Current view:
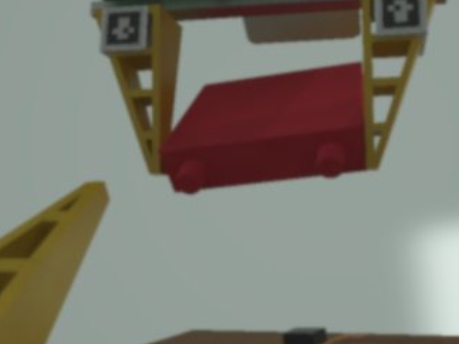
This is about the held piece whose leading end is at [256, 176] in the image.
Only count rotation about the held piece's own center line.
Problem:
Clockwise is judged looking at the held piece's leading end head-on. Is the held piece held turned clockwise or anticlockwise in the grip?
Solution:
anticlockwise
